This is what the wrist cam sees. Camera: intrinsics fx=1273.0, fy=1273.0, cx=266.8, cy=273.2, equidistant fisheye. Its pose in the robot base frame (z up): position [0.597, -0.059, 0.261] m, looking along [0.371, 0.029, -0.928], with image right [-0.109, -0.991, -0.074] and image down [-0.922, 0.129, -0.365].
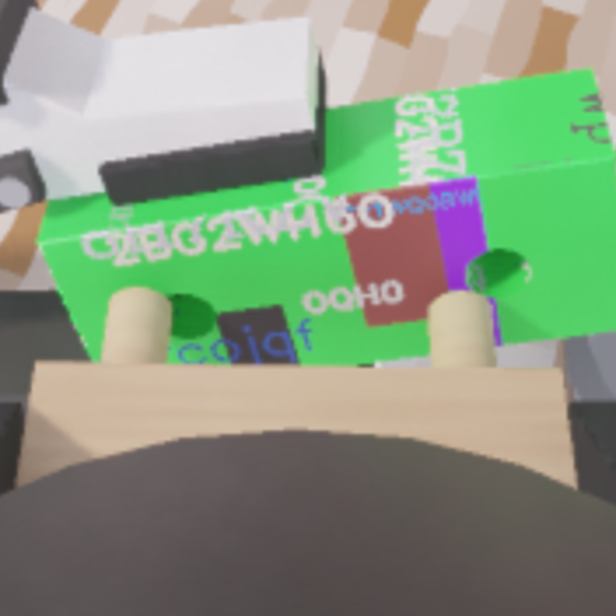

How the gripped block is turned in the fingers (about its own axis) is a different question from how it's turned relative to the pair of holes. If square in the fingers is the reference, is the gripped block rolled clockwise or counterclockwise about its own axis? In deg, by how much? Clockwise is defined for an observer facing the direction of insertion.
0 degrees

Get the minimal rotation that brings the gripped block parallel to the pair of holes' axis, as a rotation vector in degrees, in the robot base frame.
[1, 7, 0]

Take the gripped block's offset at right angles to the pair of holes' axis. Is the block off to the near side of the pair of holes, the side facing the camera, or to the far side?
far

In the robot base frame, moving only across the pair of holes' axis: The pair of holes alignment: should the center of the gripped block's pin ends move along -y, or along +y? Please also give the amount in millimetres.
-y, 4.9 mm

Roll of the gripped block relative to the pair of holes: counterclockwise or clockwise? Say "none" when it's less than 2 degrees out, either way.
clockwise

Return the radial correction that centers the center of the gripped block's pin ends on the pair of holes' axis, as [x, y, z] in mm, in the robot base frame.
[-0.3, -4.9, 0.7]

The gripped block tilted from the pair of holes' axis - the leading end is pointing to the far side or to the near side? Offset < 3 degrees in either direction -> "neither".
near side

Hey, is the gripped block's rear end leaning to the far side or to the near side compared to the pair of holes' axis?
far side

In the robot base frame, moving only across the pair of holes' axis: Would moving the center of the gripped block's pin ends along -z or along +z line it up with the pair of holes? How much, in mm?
+z, 0.7 mm

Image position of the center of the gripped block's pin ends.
(300, 306)

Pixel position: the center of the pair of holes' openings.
(338, 296)

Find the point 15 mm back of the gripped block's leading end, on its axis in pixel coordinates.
(298, 404)

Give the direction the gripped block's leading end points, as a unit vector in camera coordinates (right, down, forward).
[0.03, -0.76, 0.65]

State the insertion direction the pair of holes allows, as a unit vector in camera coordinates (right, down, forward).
[0.05, -0.68, 0.74]

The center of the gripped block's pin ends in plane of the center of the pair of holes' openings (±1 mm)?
yes

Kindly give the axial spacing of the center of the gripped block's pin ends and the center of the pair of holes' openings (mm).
0.9 mm

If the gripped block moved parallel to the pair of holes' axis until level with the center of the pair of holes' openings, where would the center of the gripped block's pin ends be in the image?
(300, 300)

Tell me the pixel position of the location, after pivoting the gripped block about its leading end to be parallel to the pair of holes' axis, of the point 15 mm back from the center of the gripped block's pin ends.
(296, 395)

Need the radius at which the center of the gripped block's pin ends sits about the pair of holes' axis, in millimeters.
4.9 mm
